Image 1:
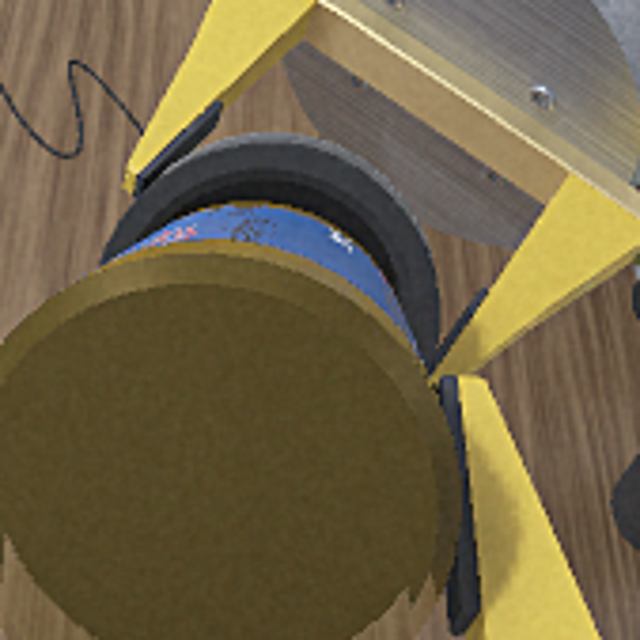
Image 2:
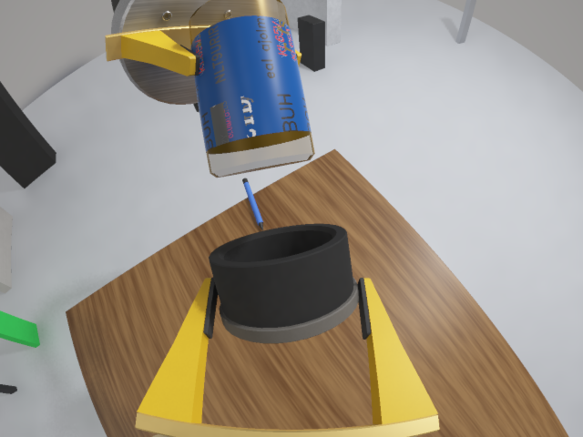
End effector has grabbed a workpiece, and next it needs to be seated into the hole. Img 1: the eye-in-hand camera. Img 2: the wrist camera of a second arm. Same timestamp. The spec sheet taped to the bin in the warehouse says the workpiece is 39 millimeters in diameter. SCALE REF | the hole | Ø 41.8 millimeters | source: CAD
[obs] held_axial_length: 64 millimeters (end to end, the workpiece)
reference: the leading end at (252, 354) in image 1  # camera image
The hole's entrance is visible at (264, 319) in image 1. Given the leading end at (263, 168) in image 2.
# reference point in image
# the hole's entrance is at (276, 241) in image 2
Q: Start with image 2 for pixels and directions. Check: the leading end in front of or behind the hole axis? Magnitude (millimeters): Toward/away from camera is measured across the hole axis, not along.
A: 0.1 mm behind
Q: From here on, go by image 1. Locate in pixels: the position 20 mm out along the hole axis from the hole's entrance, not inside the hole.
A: (257, 343)
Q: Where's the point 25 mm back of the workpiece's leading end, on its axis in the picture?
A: (237, 398)
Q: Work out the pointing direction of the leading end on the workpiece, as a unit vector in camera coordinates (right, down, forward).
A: [0.06, 0.00, 1.00]
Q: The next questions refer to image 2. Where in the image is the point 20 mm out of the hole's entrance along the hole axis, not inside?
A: (266, 188)
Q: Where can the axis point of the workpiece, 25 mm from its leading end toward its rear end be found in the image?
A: (251, 103)
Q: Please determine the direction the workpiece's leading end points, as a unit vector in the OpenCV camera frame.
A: [0.18, 0.97, 0.17]
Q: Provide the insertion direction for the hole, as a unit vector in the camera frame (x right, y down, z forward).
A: [0.18, 0.97, 0.16]
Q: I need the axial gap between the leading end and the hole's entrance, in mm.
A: 27.6
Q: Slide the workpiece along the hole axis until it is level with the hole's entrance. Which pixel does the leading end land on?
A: (277, 240)
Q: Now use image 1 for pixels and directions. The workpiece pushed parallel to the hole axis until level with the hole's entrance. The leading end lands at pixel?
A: (263, 319)
